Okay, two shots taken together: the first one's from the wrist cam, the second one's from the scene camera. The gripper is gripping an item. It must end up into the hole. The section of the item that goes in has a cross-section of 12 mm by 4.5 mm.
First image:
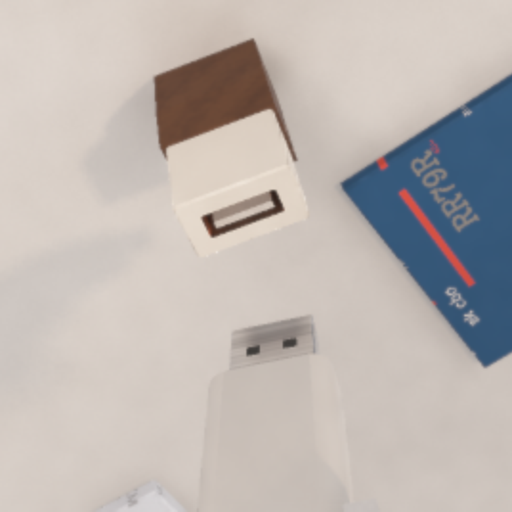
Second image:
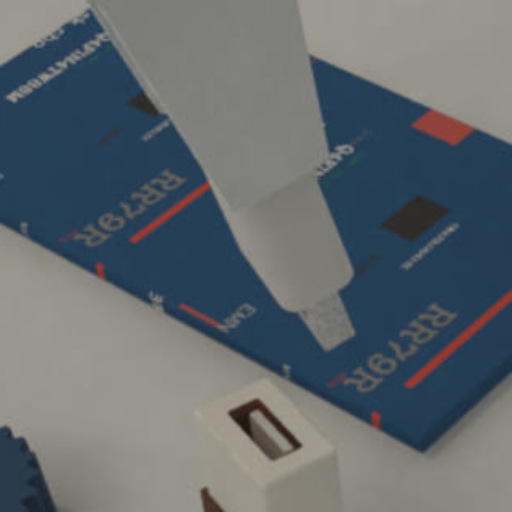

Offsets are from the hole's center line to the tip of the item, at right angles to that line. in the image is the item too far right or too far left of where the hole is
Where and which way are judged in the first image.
too far right
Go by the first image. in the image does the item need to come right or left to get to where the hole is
left
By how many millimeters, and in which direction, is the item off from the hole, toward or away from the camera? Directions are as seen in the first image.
10.0 mm away from the camera
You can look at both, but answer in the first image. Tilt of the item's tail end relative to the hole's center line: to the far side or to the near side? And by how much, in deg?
13° to the near side
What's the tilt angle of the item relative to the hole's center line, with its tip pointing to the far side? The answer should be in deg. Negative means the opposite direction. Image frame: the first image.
13
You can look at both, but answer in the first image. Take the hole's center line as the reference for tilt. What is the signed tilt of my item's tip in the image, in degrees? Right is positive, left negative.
8°
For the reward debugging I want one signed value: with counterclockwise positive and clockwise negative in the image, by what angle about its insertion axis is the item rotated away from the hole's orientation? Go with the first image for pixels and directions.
-5°
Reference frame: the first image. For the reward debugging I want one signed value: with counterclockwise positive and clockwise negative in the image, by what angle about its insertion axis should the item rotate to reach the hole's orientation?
5°
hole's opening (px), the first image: (243, 213)
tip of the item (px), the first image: (274, 334)
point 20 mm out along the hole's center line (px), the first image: (264, 311)
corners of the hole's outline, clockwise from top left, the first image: (199, 216), (275, 188), (285, 211), (211, 238)
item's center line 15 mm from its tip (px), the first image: (275, 407)
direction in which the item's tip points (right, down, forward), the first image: [0.02, -0.32, 0.95]
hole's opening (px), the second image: (264, 429)
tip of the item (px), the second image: (320, 315)
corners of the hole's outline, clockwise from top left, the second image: (225, 412), (257, 397), (304, 446), (271, 462)
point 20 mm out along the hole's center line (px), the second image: (247, 316)
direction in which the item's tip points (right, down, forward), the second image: [0.11, 0.62, 0.77]
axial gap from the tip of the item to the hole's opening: 15.6 mm
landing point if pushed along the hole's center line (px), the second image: (331, 402)
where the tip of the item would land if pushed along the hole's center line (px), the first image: (257, 258)
